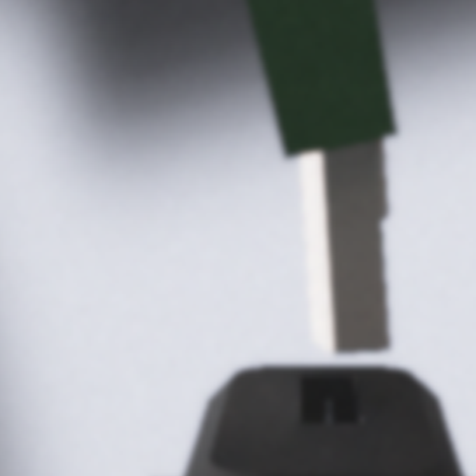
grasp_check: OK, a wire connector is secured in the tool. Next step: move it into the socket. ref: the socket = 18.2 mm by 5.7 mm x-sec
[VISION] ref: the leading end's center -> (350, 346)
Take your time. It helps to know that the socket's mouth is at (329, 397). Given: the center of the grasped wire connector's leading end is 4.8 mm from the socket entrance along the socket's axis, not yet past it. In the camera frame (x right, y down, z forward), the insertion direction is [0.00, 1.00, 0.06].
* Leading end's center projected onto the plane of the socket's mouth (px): (350, 397)
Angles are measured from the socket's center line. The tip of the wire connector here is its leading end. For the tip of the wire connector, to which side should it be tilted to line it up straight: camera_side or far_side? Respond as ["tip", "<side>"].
["tip", "far_side"]
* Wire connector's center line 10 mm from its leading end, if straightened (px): (350, 240)
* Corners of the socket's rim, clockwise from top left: (300, 375), (357, 375), (362, 423), (296, 423)
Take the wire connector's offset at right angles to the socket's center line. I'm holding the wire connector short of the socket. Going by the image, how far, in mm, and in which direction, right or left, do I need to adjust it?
2 mm, left
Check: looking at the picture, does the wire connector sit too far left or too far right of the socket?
Too far right
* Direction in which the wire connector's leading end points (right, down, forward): [0.06, 1.00, -0.07]
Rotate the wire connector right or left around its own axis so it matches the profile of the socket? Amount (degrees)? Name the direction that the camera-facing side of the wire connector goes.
6° left
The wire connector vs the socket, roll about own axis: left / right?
Right
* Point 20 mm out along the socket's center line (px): (329, 185)
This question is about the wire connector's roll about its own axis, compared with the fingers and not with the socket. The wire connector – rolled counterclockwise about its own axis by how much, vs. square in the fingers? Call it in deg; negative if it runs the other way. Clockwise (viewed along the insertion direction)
4
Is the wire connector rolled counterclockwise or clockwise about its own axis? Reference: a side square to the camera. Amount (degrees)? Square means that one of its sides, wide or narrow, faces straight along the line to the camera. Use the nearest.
6° counterclockwise
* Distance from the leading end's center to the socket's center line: 2 mm
